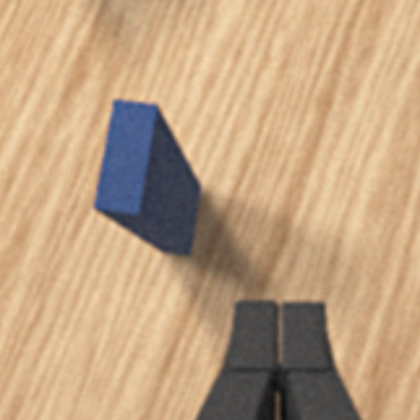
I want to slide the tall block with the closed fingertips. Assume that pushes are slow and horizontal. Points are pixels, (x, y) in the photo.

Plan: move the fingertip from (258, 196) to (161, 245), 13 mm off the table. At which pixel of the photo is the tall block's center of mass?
(160, 194)

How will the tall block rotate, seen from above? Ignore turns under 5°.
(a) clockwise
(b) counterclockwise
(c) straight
a
